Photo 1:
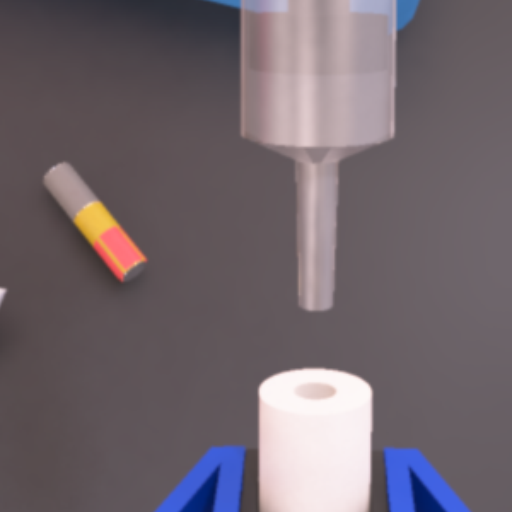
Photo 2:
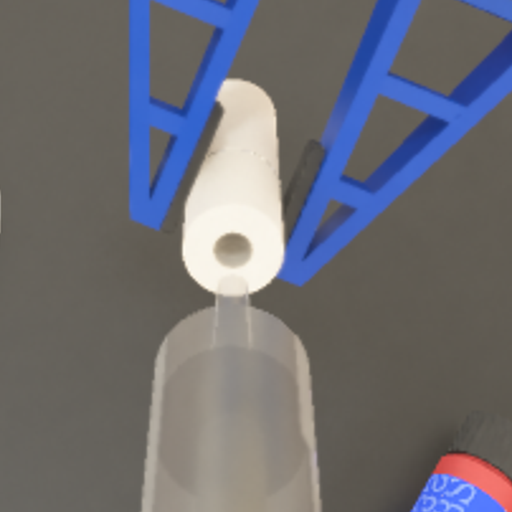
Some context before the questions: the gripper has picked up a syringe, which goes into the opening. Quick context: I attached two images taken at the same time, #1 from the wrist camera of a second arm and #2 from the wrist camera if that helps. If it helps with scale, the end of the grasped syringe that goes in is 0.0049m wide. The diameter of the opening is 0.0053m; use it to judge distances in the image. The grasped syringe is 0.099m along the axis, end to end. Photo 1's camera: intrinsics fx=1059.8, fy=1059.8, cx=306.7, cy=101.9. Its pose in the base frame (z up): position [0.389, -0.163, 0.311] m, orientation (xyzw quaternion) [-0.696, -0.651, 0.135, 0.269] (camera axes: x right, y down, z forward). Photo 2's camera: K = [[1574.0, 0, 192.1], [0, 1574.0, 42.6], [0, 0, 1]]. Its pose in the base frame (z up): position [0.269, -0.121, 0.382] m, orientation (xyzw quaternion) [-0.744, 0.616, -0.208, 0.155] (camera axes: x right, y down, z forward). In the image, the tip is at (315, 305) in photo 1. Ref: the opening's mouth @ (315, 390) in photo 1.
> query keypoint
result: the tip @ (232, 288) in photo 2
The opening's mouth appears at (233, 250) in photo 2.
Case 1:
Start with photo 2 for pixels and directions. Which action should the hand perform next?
It's lined up and straight, so slide it straight in.
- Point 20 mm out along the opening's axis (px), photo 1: (316, 226)
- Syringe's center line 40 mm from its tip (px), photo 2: (231, 474)
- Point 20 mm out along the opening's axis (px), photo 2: (232, 325)
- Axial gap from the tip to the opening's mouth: 10.5 mm
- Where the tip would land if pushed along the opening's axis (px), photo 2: (233, 250)
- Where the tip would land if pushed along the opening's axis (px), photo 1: (315, 390)

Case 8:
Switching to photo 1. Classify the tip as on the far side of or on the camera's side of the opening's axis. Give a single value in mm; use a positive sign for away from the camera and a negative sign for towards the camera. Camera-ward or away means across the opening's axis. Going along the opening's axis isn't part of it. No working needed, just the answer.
0.0

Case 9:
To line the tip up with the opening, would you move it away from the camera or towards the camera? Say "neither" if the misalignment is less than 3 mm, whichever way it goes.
neither
